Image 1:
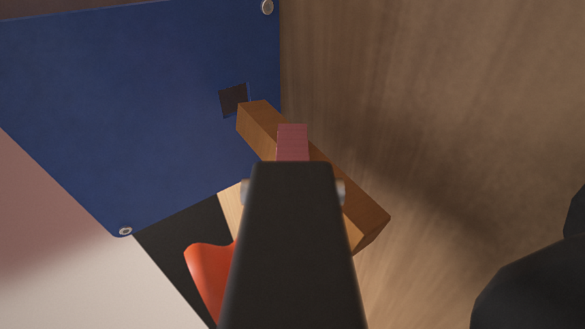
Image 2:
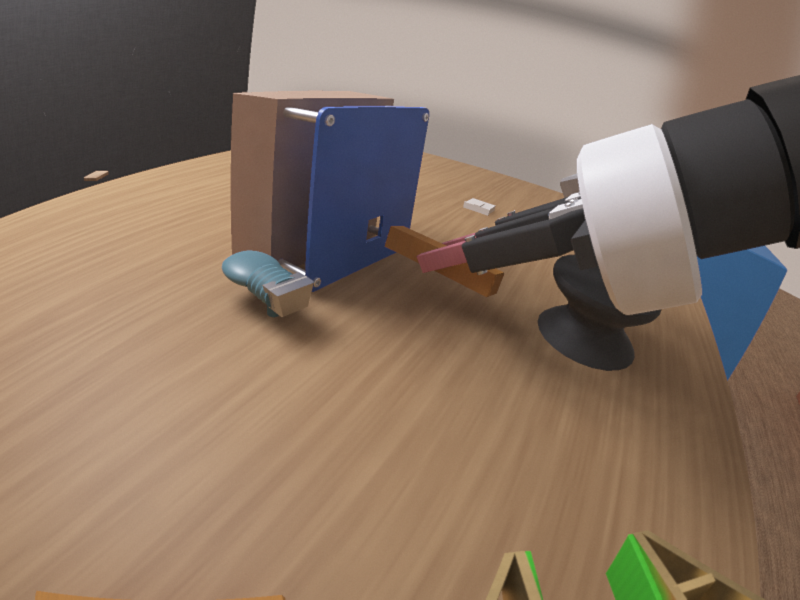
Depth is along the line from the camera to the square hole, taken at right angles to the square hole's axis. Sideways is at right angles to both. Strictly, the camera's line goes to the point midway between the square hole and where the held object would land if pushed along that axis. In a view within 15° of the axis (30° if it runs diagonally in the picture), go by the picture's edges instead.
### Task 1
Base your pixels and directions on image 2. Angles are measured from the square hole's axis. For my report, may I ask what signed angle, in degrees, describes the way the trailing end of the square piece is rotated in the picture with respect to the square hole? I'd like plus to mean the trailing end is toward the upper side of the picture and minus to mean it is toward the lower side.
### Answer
-2°

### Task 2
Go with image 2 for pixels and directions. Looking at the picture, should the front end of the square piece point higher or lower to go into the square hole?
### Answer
lower

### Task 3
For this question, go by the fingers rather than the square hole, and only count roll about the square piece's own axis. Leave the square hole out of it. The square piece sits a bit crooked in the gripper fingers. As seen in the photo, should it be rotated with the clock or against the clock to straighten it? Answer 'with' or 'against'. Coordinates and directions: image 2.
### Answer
against

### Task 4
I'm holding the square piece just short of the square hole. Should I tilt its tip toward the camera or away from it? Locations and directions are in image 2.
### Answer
Toward the camera.

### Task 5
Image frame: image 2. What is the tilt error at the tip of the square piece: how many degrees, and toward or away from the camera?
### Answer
2° away from the camera

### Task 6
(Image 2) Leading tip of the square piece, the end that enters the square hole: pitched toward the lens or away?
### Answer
Away

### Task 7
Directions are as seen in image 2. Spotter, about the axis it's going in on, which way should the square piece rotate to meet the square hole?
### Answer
Counterclockwise

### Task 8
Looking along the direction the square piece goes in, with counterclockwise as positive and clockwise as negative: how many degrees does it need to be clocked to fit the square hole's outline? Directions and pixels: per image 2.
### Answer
12°

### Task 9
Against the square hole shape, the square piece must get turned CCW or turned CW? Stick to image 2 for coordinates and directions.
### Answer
CCW
